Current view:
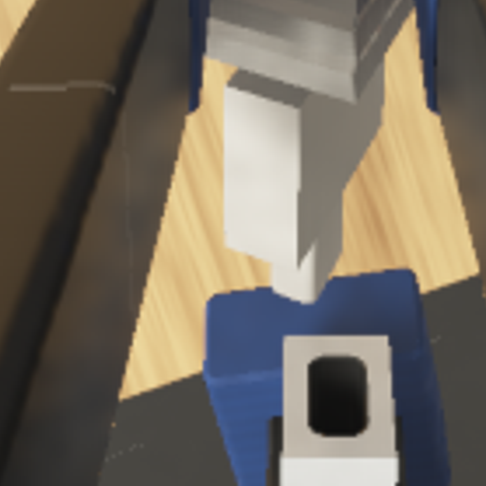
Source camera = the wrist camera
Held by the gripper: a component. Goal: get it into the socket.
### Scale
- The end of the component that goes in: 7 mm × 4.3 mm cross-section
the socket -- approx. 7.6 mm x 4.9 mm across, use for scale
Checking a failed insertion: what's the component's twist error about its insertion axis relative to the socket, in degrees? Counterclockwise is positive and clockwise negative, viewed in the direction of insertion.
-24°
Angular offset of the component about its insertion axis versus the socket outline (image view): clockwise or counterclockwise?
clockwise
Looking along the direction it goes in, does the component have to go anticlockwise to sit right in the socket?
Yes
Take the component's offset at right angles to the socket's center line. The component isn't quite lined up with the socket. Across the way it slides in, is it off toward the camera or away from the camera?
away
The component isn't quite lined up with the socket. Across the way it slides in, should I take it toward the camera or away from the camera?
toward
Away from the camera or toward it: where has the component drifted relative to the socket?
Away from it
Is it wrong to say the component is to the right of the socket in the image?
Yes
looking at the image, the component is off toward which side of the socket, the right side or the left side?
the left side
